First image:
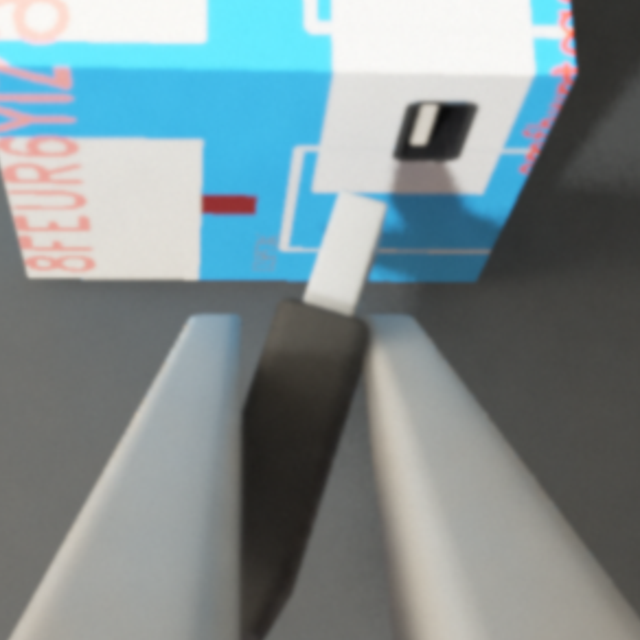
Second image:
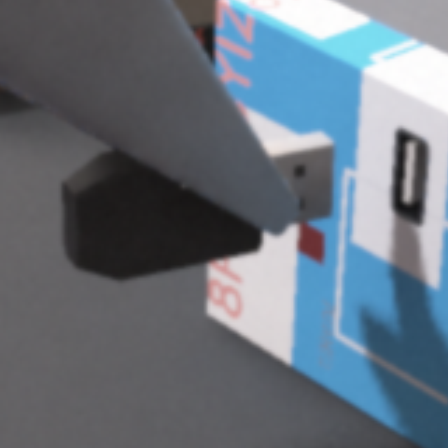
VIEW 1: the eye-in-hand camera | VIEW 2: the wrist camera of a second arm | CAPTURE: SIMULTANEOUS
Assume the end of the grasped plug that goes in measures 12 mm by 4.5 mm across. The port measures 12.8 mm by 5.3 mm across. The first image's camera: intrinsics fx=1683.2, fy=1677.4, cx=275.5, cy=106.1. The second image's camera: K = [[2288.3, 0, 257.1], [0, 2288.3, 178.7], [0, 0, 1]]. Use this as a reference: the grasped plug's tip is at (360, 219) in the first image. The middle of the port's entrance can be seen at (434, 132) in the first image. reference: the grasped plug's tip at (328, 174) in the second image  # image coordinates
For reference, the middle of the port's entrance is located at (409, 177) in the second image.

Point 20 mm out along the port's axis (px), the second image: (310, 220)
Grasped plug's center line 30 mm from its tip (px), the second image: (134, 212)
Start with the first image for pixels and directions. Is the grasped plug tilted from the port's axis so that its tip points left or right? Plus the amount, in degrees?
Right, 18.2°
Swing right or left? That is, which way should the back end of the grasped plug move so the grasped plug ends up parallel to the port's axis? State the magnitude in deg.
Right, 18.2°
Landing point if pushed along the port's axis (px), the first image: (357, 129)
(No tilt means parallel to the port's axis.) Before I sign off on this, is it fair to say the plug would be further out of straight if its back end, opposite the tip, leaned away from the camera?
No
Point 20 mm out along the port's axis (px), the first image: (444, 330)
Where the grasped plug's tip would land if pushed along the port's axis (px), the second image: (373, 155)
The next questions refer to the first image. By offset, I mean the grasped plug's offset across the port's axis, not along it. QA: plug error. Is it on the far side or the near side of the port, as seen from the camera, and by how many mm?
Near side, 1.5 mm
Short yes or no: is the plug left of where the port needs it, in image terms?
Yes
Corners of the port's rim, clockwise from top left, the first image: (415, 103), (471, 104), (451, 158), (399, 157)
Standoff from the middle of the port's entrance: 9.3 mm
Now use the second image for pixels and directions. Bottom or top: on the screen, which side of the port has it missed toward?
top
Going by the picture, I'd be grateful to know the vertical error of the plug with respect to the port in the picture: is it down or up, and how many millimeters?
Up, 5.0 mm
